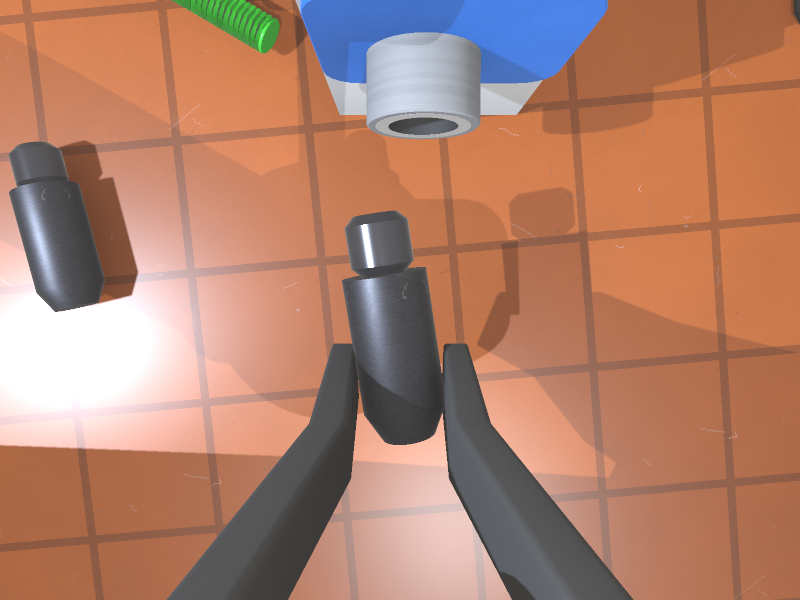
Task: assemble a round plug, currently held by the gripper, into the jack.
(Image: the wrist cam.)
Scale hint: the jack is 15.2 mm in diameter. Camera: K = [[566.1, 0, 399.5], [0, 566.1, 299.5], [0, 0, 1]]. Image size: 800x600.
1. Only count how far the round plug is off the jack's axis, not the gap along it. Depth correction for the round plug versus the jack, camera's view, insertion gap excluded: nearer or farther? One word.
nearer

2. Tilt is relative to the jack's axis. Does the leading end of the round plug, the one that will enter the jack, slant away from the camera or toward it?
toward

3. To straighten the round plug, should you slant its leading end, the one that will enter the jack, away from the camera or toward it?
away

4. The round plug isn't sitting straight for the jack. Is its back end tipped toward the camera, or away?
Away

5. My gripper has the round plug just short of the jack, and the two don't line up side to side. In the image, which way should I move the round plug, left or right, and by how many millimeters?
Right, 10.9 mm

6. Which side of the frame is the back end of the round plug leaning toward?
Right

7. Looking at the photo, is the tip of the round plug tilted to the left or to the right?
To the left.

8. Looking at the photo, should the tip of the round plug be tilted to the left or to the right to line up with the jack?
To the right.
